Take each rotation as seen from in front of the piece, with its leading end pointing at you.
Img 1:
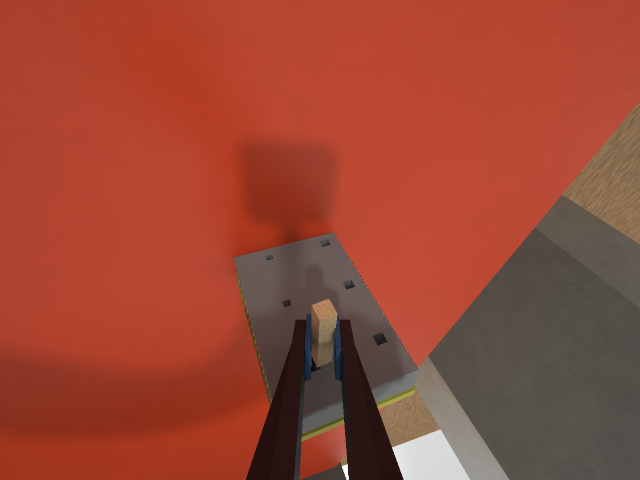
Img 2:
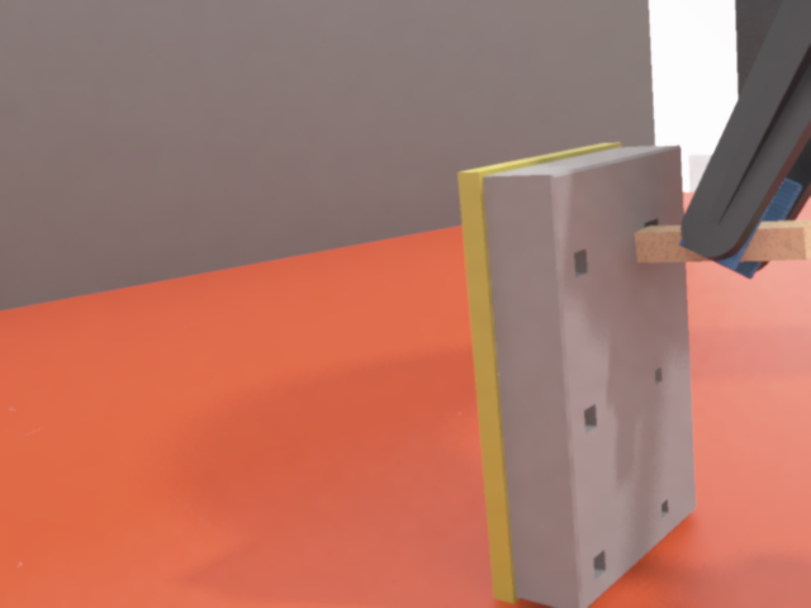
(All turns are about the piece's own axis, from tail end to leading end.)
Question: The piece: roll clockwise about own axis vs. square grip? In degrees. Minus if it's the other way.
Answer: +25
